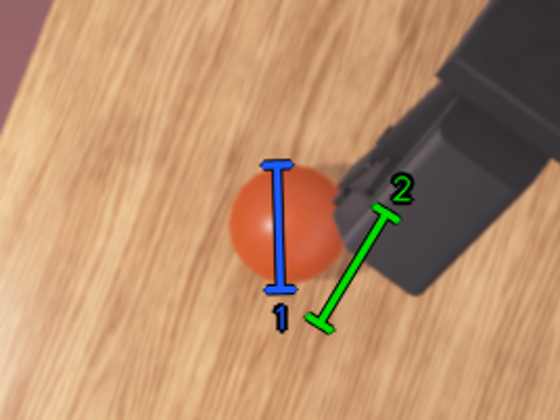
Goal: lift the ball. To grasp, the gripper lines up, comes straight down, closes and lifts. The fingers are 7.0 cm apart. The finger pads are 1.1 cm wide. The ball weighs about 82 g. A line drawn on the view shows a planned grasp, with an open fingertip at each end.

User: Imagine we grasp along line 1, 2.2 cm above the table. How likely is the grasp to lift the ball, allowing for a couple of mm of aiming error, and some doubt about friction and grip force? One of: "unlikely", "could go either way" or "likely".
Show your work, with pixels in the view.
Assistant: Open fingertips: [277, 164] and [280, 289]
Way in: clear.
The fingers overlap it by 4.2 cm from their tips.
Width at the pads: 6.4 cm
Once gripped, the pads press on it head-on.
Weight: about 82 g
Center of mass: [288, 224], 0.3 cm horizontally from the middle of where it's gripped
The pads can hold that.
Answer: likely
